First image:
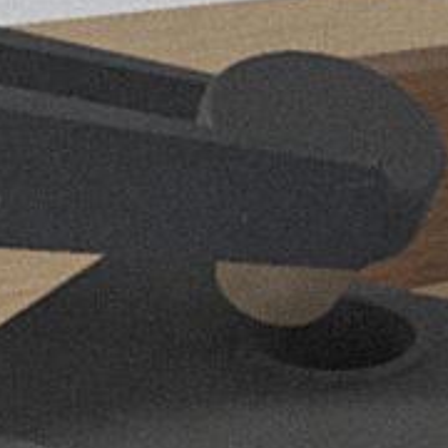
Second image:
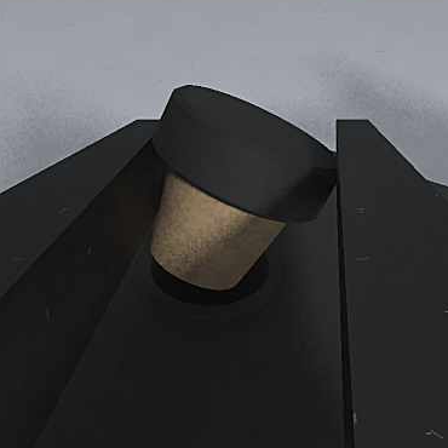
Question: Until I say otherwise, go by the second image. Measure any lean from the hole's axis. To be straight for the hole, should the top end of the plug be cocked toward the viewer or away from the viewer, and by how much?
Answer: Toward the viewer, 12°
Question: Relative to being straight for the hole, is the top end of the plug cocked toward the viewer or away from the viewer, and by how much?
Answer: Away from the viewer, 12°
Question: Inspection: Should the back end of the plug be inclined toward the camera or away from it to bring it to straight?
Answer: The back end should be inclined 12° toward the camera.
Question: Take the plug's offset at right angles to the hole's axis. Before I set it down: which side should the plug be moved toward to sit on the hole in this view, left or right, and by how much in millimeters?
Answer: Right, 3 millimeters
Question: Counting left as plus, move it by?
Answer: -3 mm
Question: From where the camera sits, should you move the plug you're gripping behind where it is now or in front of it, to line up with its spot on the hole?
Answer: Behind
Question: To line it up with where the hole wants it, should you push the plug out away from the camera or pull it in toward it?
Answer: Push out
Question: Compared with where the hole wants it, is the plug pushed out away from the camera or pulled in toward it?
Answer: Pulled in
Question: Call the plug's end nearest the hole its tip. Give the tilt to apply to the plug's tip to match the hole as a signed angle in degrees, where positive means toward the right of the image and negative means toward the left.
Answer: +22°
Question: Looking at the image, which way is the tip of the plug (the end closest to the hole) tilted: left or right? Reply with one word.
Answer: left
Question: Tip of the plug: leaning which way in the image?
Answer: Left
